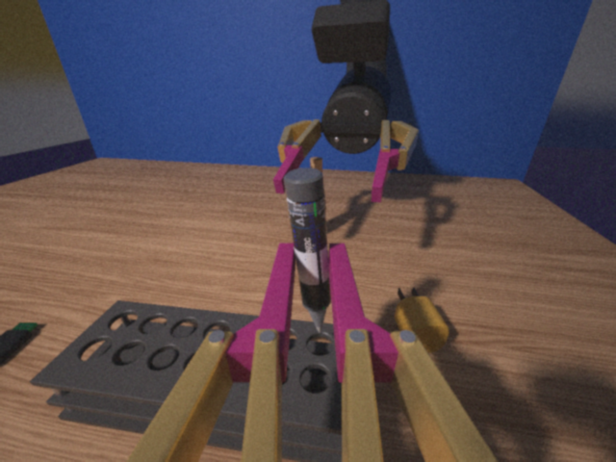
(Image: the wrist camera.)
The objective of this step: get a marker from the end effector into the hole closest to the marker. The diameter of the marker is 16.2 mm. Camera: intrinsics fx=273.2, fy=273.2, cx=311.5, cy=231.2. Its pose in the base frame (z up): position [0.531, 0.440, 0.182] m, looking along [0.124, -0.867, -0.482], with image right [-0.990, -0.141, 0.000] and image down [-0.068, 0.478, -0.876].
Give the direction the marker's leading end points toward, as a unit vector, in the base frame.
[-0.07, -0.07, -0.99]
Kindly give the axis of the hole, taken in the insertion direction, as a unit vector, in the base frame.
[0.00, 0.00, -1.00]
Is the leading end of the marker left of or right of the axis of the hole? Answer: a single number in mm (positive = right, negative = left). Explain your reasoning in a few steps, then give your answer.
Leading end at (319, 331), hole at (320, 343)
Gap along the axis ≈ 11.7 mm
Pushed straight in, it lands at (319, 344)
Its miss has a component of 0.6 px left
Scale that way ≈ 1.61 px/mm
Offset = 0.6 / 1.61 = 0.4 mm
Answer: -0.4
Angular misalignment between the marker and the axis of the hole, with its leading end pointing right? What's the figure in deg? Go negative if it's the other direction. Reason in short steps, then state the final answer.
Leading end at (319, 331)
50 mm back along its center line: (312, 266)
If it were straight, that would be at (321, 262)
The difference has a component of 8.0 px left
At about 1.97 px/mm, that's 8.0 / 1.97 = 4.1 mm
Its top leans asin(4.1 / 50) = 5° that way, so its leading end points right
Answer: 5
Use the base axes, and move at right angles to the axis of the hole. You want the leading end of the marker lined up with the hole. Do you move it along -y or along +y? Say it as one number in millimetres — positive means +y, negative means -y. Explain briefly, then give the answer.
Move right ≈ 0.4 mm, along [-1.00, -0.10, 0.00]
Move farther from the camera ≈ 0.8 mm, along [0.10, -1.00, 0.00]
y: 0.4 × -0.1 + 0.8 × -1.0 = -0.8 mm
Answer: -0.8
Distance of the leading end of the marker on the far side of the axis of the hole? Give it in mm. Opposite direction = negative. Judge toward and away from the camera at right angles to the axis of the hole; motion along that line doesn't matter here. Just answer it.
-0.8
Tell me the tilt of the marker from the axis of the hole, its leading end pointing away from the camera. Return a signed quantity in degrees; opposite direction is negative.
4
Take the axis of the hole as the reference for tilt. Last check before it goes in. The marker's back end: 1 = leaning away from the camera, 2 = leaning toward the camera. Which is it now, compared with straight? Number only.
2
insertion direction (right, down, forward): [0.00, 0.88, 0.48]
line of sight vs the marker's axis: 38°
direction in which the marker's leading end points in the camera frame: [0.08, 0.84, 0.53]
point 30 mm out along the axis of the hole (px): (320, 307)
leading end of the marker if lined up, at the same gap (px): (320, 330)
